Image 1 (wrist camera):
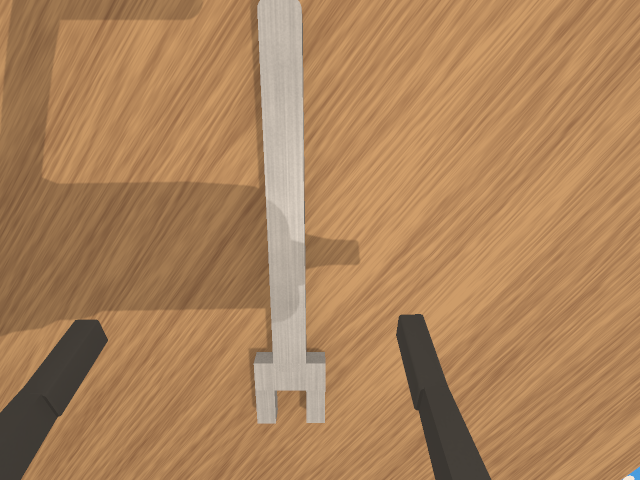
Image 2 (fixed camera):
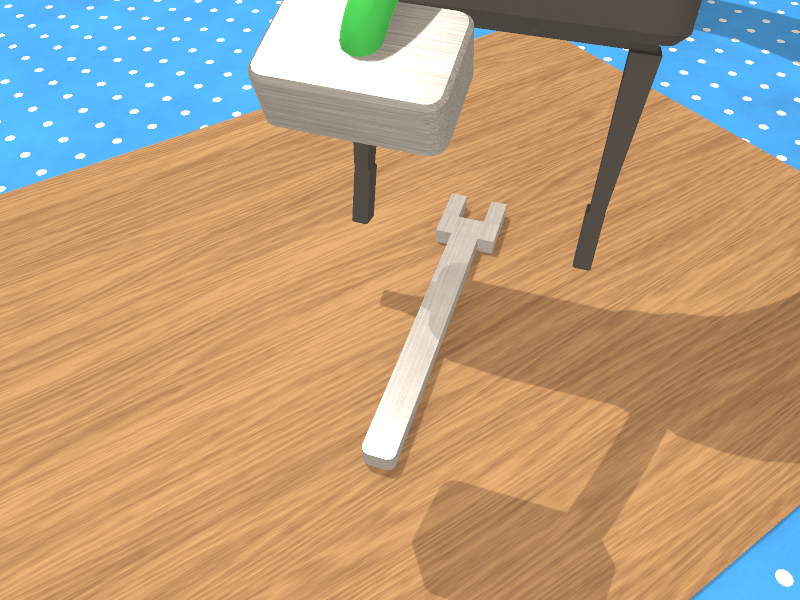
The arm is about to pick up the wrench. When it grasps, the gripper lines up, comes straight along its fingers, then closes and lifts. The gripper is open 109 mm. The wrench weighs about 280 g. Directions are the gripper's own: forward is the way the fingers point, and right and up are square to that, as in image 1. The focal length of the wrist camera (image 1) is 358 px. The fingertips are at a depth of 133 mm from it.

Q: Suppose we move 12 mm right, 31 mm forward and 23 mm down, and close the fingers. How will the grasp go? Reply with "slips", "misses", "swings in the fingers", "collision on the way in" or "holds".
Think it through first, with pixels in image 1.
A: Open fingertips: (176, 313) and (403, 310)
Their height above the table: 9 mm
Way in: clear.
The fingers overlap it by 2 mm from their tips.
Width at the pads: 15 mm
Once gripped, the pads press on it head-on.
Weight: about 280 g
Center of mass: (287, 264)
The pads can hold that.
Answer: holds

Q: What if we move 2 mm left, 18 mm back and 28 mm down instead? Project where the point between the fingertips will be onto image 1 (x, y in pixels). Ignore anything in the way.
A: (246, 416)

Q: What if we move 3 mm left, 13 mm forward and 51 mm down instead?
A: (260, 381)
